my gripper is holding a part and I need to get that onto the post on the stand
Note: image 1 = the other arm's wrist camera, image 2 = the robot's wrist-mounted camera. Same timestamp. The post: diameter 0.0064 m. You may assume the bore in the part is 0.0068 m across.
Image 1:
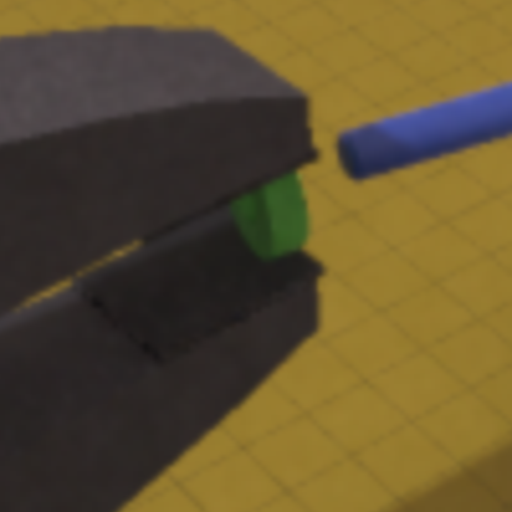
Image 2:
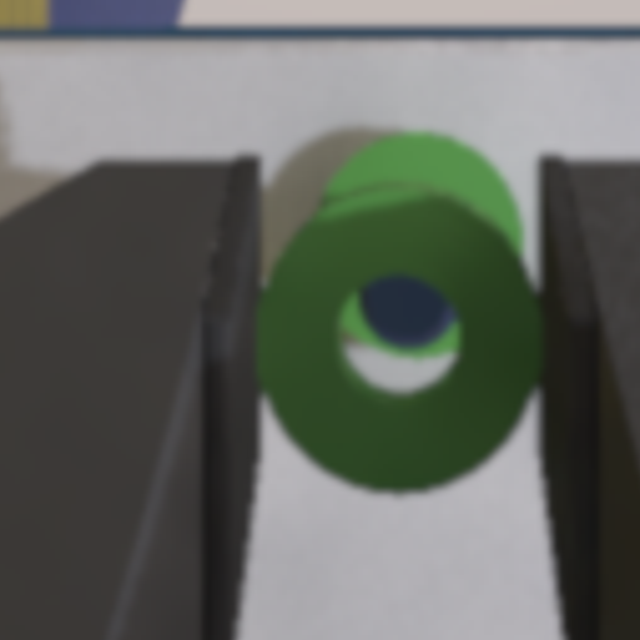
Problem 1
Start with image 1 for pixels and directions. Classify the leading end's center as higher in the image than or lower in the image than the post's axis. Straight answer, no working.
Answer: Lower

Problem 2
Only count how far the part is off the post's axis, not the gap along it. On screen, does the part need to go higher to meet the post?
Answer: Yes

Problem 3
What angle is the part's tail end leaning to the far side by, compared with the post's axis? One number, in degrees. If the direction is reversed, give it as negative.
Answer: -1.0

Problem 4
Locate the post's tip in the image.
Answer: [344, 158]

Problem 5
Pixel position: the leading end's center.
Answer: [281, 183]

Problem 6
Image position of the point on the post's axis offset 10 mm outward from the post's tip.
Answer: [268, 181]

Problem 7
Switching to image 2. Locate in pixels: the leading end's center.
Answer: [401, 326]

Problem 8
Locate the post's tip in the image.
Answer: [408, 295]

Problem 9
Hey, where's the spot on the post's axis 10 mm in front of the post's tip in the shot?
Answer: [405, 314]

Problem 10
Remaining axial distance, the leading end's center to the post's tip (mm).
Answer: 8.7 mm

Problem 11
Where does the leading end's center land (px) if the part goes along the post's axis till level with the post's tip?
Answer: [404, 309]

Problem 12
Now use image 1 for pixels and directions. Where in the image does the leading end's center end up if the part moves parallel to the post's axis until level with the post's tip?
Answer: [347, 163]
